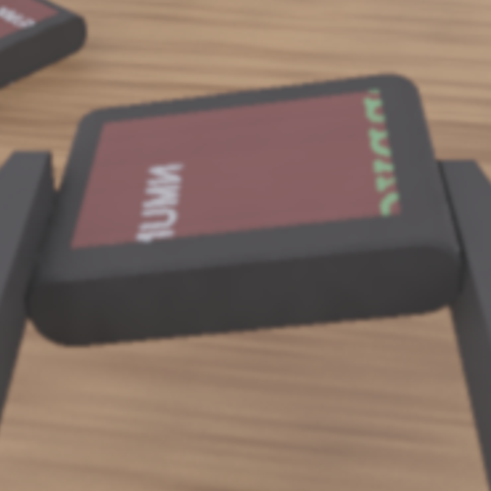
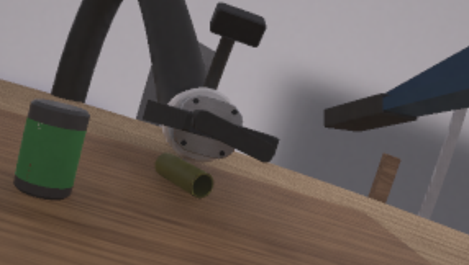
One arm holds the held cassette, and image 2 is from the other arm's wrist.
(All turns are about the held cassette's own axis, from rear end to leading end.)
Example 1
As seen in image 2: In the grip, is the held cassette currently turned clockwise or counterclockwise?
clockwise

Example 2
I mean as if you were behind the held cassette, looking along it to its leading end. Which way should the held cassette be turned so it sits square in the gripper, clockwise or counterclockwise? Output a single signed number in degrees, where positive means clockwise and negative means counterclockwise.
11
